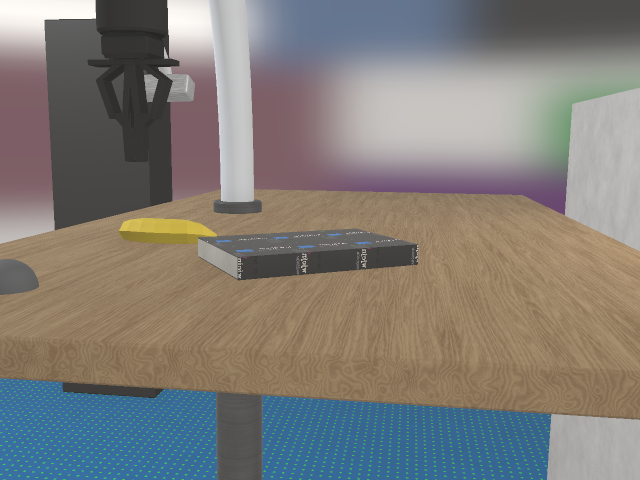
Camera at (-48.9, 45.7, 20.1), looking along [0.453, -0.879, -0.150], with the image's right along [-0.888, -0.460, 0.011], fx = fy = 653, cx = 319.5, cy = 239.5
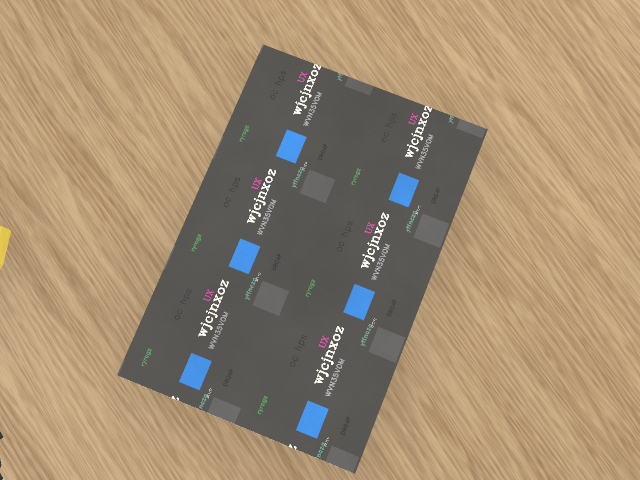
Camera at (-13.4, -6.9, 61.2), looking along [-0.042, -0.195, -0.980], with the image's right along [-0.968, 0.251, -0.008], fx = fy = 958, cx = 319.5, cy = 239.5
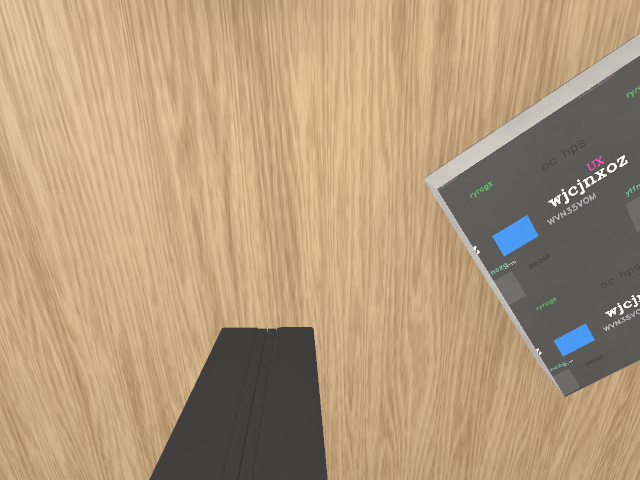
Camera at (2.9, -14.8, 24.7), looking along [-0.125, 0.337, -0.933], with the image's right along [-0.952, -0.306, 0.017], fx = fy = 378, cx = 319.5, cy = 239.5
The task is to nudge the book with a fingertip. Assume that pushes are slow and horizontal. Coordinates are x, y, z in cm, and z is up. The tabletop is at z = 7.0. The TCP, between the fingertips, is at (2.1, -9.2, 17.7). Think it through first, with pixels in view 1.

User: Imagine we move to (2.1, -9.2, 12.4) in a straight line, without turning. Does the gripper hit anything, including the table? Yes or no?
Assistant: Path of the gripper's tip: (136, 161) to (138, 209)
Height above the table: 10.7 cm to 5.4 cm
Nothing is in the way.
Answer: No
